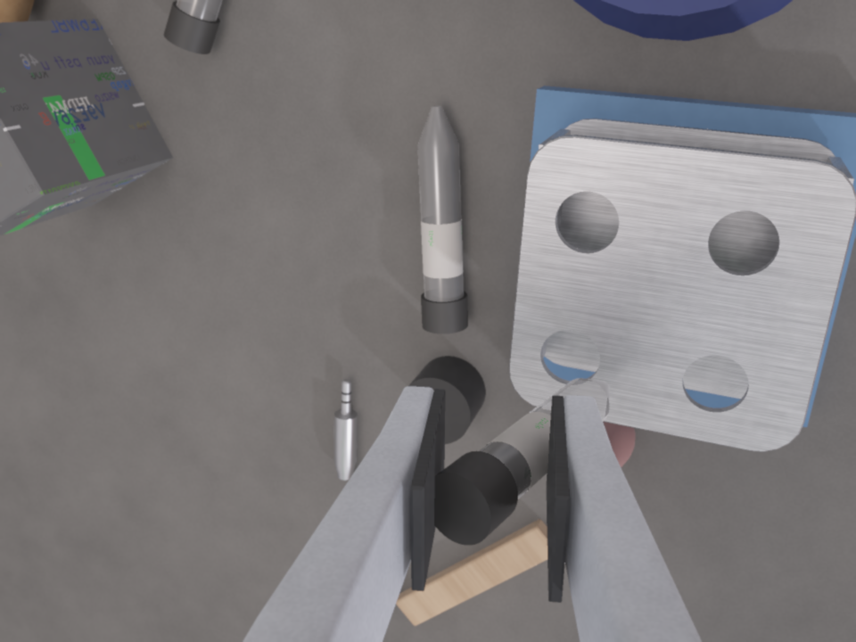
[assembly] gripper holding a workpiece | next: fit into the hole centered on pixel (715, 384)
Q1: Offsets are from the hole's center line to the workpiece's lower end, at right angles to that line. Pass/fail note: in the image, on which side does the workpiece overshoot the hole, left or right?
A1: Left
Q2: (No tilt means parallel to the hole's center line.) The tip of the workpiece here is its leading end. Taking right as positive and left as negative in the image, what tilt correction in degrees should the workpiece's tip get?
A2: -15°
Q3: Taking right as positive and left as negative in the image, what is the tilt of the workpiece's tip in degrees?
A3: 15°
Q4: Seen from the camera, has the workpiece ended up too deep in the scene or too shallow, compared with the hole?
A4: Too deep
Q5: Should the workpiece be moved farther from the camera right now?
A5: No
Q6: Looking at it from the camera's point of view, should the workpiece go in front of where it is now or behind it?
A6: front
